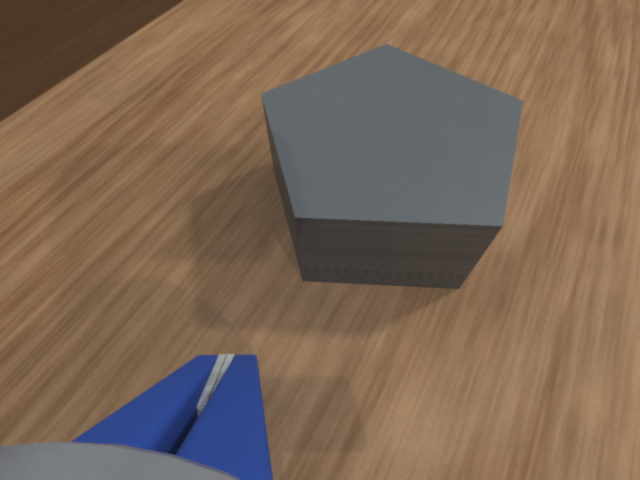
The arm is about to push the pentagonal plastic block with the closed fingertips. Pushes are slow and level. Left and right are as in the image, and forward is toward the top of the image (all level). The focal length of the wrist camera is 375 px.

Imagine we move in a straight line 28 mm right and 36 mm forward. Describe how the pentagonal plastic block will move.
It slides along with almost no turn.
